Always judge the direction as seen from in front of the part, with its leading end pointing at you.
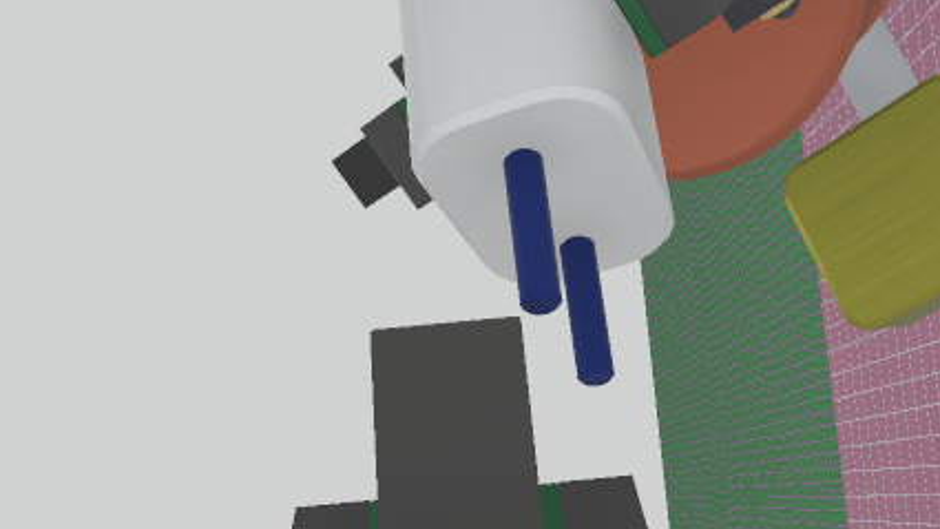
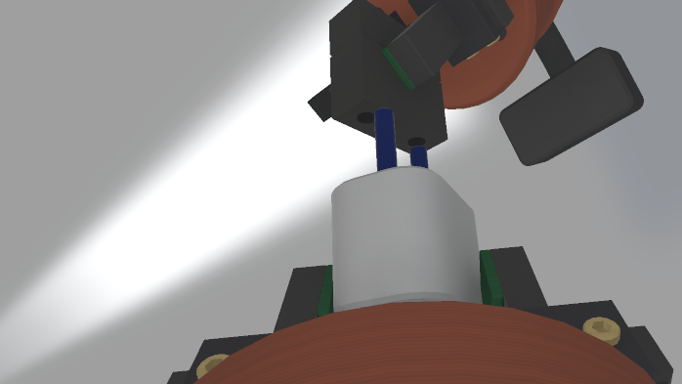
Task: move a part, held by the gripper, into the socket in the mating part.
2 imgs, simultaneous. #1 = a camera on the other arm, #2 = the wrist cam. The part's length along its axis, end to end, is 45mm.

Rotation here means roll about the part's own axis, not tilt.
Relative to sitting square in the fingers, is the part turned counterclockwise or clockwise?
Clockwise
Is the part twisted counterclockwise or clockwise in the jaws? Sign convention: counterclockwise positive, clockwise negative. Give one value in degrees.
-21
